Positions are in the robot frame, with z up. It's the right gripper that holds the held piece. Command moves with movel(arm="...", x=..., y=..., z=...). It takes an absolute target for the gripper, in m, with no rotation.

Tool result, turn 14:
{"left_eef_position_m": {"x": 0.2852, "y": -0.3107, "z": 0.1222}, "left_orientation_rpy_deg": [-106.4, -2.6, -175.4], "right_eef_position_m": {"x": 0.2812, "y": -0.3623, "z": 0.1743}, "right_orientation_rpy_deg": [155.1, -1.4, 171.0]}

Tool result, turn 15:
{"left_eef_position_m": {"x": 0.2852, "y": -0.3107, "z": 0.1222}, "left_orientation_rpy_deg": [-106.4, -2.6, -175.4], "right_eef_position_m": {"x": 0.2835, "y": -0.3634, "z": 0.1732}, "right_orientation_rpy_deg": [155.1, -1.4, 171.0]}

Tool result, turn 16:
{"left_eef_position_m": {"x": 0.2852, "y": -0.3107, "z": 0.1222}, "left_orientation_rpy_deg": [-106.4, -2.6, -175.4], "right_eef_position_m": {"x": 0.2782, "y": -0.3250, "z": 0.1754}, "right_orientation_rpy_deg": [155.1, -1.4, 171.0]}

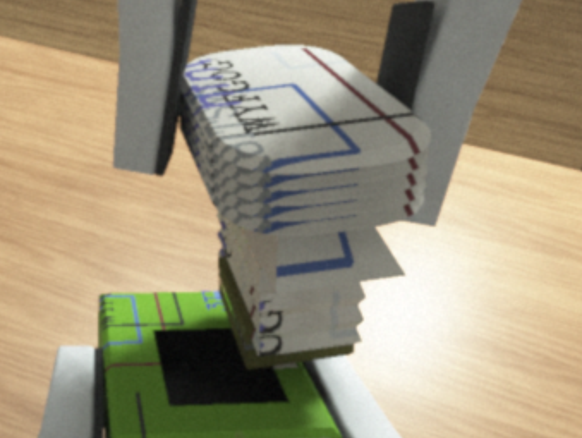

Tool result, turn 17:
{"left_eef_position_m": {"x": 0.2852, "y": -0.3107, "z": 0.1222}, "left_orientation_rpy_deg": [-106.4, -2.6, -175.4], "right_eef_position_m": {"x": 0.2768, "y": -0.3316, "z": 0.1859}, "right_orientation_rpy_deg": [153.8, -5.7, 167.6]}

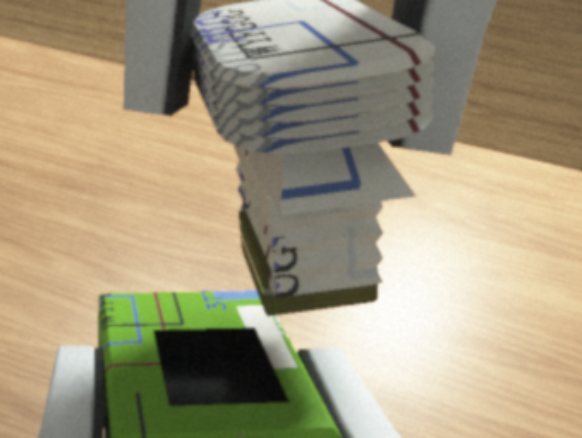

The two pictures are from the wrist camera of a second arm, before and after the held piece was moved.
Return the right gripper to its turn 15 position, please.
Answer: movel(arm="right", x=0.2835, y=-0.3634, z=0.1732)
